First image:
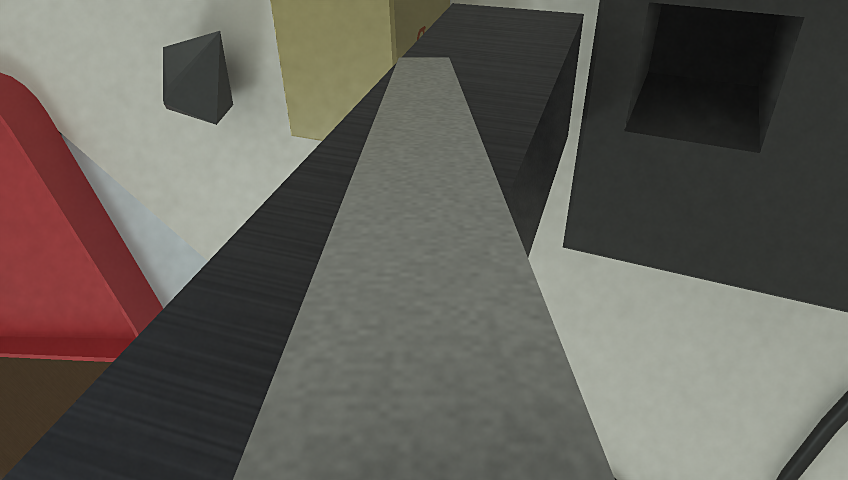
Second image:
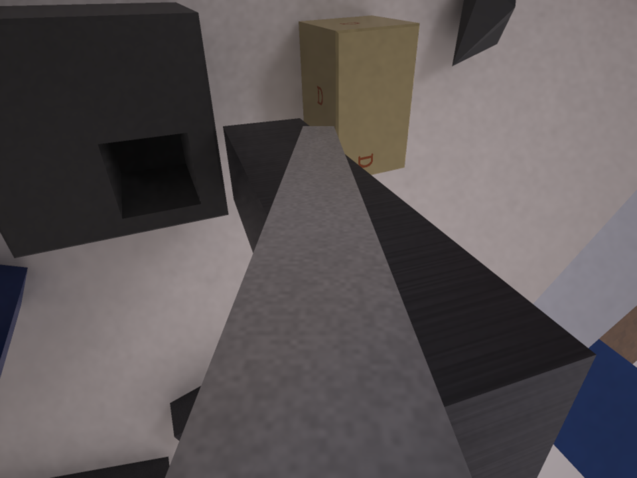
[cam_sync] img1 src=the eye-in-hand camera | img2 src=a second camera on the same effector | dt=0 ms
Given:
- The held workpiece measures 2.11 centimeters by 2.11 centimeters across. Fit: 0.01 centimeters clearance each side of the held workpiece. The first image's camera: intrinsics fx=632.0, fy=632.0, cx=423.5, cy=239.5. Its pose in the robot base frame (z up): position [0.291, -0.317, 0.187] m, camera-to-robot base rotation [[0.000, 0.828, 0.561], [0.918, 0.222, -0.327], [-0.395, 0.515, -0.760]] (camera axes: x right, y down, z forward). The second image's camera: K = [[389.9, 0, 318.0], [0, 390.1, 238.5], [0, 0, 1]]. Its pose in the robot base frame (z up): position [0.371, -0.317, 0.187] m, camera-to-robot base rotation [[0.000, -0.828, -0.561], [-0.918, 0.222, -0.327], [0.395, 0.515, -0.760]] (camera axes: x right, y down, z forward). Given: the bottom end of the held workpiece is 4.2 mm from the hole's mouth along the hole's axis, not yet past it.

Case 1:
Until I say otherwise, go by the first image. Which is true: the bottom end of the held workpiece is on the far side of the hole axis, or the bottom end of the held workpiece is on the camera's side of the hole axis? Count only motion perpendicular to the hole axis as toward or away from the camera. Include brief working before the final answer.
The first image: leading end at (512, 71), hole at (705, 79)
The second image: leading end at (265, 159), hole at (154, 176)
Let g be the gap along the axis, d the offset away from the first image's camera, and s the offset to the right in the first image
s ≈ -27.9 mm
In the first image it looks 0.7 mm out along the axis: 0.31 g + 0.87 d + 0.38 s = 0.7
In the second image it looks -1.3 mm out along the axis: 0.39 g - 0.88 d - 0.25 s = -1.3
Solving: g = 4.5 mm, d = 11.4 mm
=> far side
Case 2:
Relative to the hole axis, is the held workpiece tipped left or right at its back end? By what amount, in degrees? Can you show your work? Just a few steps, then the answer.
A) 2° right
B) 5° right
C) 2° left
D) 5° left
Leading end at (512, 71)
10 mm back along its center line: (498, 96)
If it were straight, that would be at (493, 91)
The difference has a component of 6.0 px right
At about 6.32 px/mm, that's 6.0 / 6.32 = 0.9 mm
Its back end leans asin(0.9 / 10) = 5° that way, so its leading end points left
=> B
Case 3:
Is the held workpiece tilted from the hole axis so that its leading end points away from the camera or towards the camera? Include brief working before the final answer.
Leading end at (512, 71)
10 mm back along its center line: (498, 96)
If it were straight, that would be at (493, 91)
The difference has a component of 2.0 px away from the camera
At about 5.95 px/mm, that's 2.0 / 5.95 = 0.3 mm
Its back end leans asin(0.3 / 10) = 2° that way, so its leading end points towards the camera
=> towards
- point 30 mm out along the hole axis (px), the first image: (691, 159)
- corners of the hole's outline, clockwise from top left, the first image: (649, 2), (804, 17), (759, 153), (624, 131)
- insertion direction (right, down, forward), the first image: [0.40, -0.52, 0.76]
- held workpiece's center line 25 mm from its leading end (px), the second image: (288, 193)
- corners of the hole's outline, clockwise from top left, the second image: (97, 144), (187, 132), (201, 204), (122, 218)
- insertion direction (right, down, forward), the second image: [-0.40, -0.52, 0.76]
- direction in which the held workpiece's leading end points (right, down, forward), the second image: [-0.32, -0.48, 0.82]
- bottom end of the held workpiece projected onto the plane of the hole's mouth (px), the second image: (261, 154)
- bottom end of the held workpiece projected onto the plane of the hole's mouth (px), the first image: (519, 64)
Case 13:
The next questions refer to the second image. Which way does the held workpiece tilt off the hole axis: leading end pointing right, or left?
right
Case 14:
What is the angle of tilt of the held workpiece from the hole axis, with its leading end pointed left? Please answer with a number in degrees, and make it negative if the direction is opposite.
-3
